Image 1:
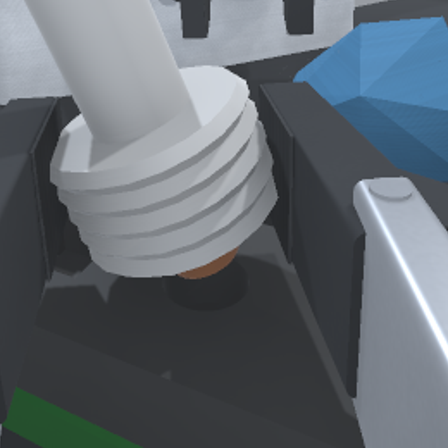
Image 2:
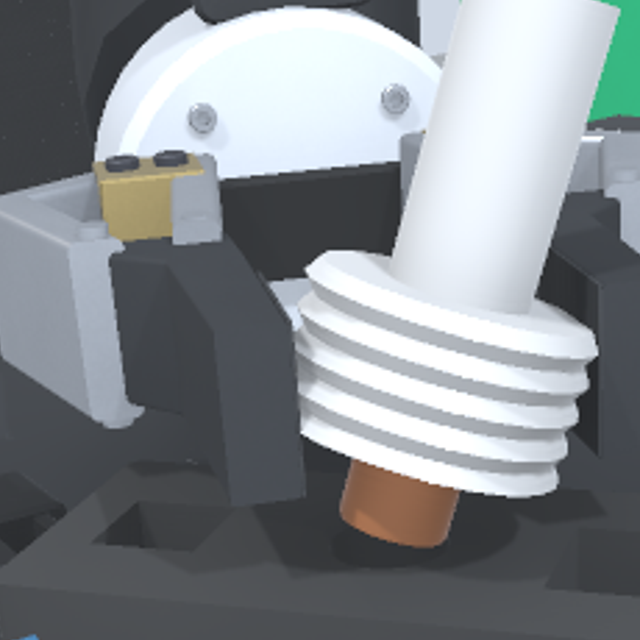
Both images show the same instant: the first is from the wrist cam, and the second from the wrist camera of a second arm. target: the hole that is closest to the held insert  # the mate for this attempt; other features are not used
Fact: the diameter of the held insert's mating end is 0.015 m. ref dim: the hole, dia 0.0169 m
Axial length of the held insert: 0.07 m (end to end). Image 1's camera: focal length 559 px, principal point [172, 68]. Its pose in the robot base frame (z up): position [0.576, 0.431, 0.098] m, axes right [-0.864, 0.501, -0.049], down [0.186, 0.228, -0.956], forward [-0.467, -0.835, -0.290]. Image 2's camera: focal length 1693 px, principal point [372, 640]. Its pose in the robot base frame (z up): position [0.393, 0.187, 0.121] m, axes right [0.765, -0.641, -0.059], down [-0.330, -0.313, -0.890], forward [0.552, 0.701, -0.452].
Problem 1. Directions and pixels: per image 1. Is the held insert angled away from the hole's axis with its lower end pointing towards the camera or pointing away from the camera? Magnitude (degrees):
Away, 4°

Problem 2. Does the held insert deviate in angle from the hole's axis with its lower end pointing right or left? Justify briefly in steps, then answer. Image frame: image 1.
Lower end at [205, 251]
50 mm back along its center line: [100, 25]
If it were straight, that would be at [195, 2]
The difference has a component of 95.3 px left
At about 5.82 px/mm, that's 95.3 / 5.82 = 16.4 mm
Its top leans asin(16.4 / 50) = 19° that way, so its lower end points right
Final answer: Right

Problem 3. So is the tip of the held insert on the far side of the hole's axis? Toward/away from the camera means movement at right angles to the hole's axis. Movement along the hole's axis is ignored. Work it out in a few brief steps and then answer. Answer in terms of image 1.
Image 1: lower end at [205, 251], hole at [205, 280]
Image 2: lower end at [391, 526], hole at [389, 543]
Let g be the gap along the axis, d the offset away from image 1's camera, and s the offset to the right in image 1
s ≈ 0.0 mm
In image 1 it looks 5.4 mm out along the axis: 0.79 g + 0.61 d = 5.4
In image 2 it looks 2.3 mm out along the axis: 0.92 g - 0.4 d - 0.05 s = 2.3
Solving: g = 4.1 mm, d = 3.6 mm
Final answer: Yes
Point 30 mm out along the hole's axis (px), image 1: [200, 138]
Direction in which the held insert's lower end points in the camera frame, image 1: [0.38, 0.87, 0.32]
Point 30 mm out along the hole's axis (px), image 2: [377, 331]
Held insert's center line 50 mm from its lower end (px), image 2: [497, 154]
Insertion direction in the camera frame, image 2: [0.06, 0.89, 0.45]
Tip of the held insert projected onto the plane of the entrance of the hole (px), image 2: [393, 553]
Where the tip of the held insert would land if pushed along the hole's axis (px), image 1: [205, 268]
